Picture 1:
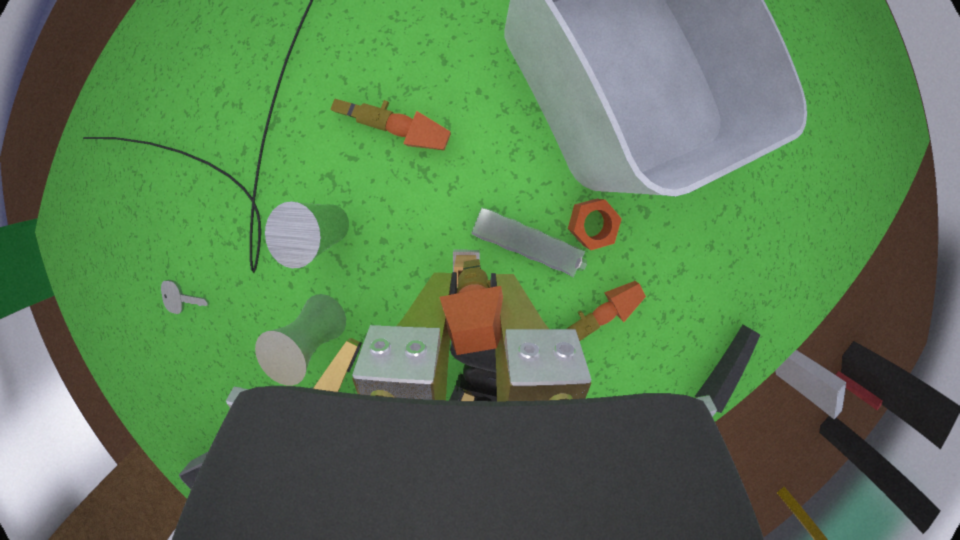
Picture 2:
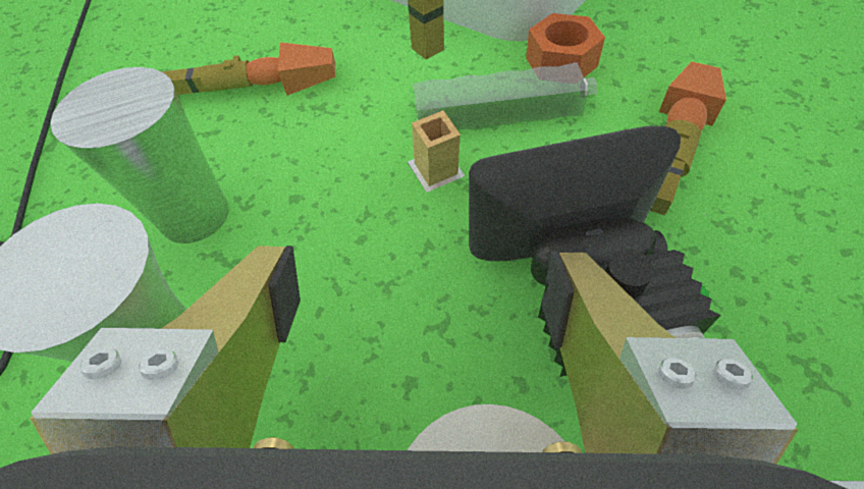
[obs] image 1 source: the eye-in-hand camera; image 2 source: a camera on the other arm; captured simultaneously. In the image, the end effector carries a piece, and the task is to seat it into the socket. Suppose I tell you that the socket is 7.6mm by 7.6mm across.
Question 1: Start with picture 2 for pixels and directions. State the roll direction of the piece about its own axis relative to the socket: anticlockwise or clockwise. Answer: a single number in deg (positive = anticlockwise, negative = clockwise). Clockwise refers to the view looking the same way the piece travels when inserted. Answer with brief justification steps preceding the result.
Across its leading end, its midline runs from (418, 54) to (437, 44)
Matched to the socket, that would run from (416, 53) to (438, 45)
So it's rolled about 12° anticlockwise
So: 12
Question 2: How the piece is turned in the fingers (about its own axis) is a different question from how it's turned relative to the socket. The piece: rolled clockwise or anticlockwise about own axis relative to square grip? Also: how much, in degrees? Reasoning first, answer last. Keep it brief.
Across its leading end, its midline runs from (418, 54) to (437, 44)
Square in the fingers, that would run from (416, 53) to (438, 45)
So it's rolled about 12° anticlockwise
So: 12° anticlockwise
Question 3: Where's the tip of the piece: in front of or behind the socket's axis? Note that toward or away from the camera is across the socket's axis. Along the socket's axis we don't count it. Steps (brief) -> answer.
Picture 2: leading end at (427, 49), socket at (435, 128)
Picture 1: leading end at (472, 267), socket at (465, 277)
Let g be the gap along the axis, d the offset away from picture 2's camera, and s the offset to the right in picture 2
s ≈ -2.1 mm
In picture 2 it looks 23.0 mm out along the axis: 0.67 g + 0.75 d + 0.01 s = 23.0
In picture 1 it looks -4.8 mm out along the axis: 0.36 g - 0.86 d + 0.36 s = -4.8
Solving: g = 19.8 mm, d = 13.0 mm
So: behind
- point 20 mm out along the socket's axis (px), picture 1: (463, 292)
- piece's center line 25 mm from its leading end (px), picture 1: (473, 284)
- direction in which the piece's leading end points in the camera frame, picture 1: [-0.03, -0.27, 0.96]
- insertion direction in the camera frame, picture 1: [-0.01, -0.34, 0.94]
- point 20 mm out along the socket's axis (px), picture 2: (435, 80)
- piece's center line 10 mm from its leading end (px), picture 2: (426, 18)
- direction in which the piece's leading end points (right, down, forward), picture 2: [0.03, 0.55, 0.84]
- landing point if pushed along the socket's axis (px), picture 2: (428, 98)
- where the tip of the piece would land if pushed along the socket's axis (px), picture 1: (473, 254)
